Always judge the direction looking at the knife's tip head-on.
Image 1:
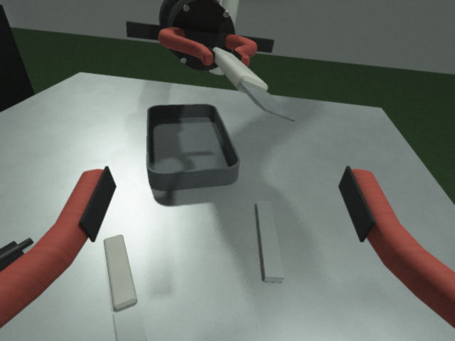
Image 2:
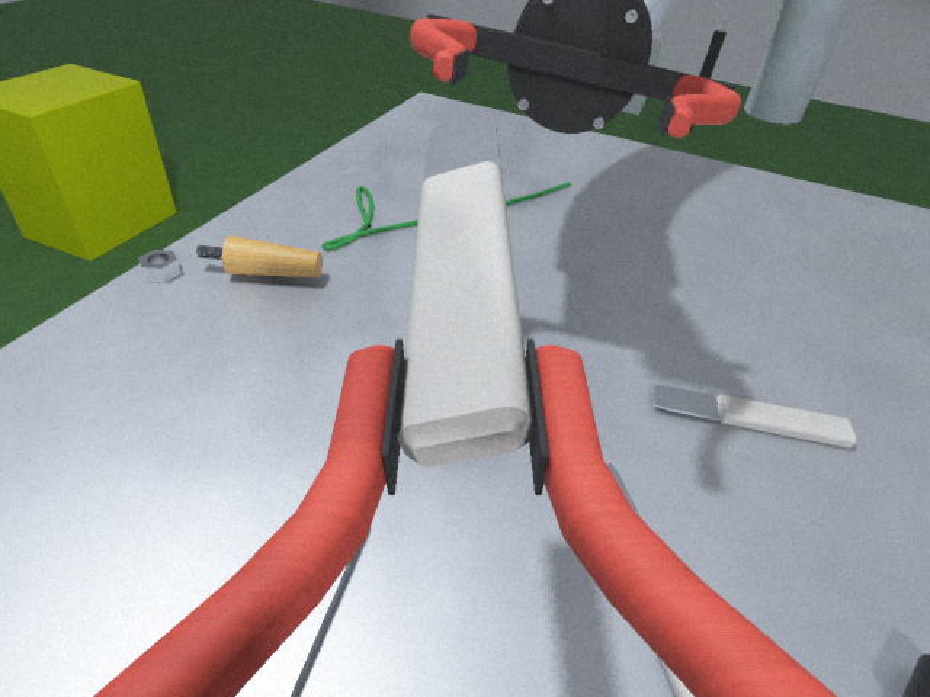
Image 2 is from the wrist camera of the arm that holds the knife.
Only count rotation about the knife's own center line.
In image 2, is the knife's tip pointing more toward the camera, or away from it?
Away
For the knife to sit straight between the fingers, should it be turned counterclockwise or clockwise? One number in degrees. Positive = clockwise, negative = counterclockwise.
-16
